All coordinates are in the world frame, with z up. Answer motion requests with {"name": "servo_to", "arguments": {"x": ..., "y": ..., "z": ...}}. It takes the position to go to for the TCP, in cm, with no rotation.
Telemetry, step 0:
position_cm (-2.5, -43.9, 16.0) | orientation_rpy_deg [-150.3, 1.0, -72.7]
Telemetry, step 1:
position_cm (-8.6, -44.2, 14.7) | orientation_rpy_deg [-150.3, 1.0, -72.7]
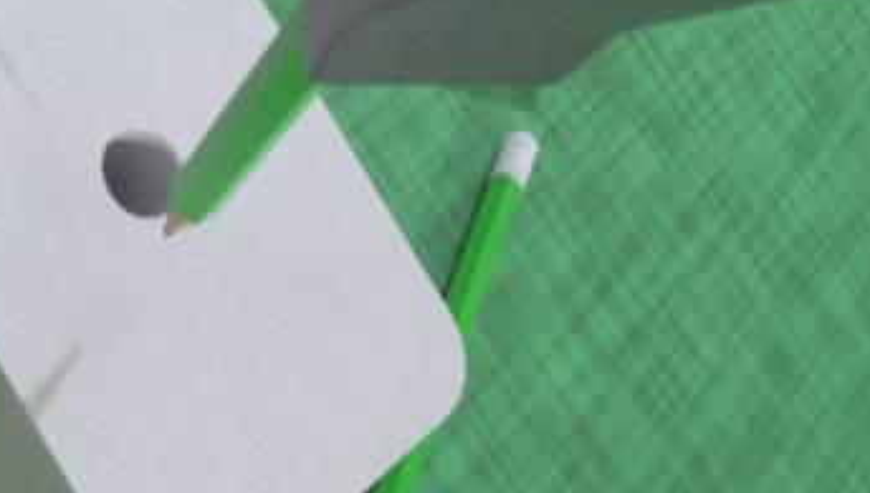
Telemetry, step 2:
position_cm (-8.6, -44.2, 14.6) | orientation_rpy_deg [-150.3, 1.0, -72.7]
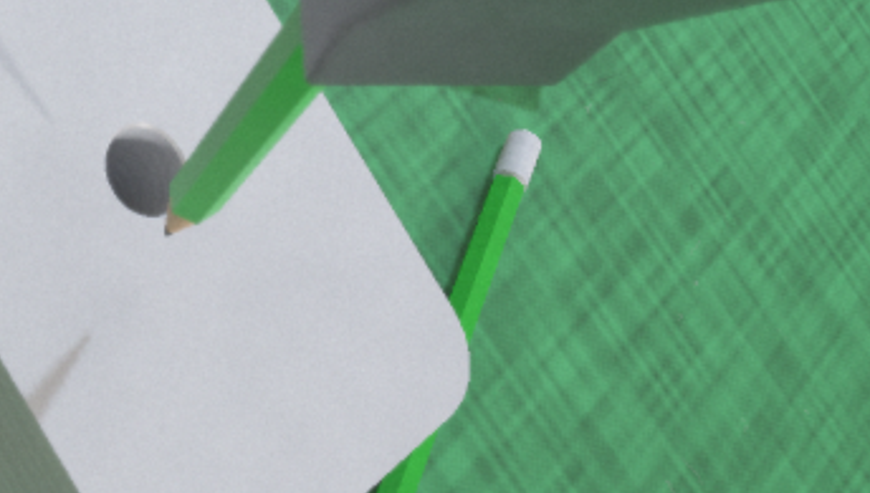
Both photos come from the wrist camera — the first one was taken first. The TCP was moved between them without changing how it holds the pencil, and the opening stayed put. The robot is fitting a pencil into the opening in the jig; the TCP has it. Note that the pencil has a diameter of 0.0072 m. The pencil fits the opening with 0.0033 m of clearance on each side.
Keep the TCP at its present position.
{"name": "servo_to", "arguments": {"x": -8.6, "y": -44.2, "z": 14.6}}
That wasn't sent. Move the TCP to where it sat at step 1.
{"name": "servo_to", "arguments": {"x": -8.6, "y": -44.2, "z": 14.7}}
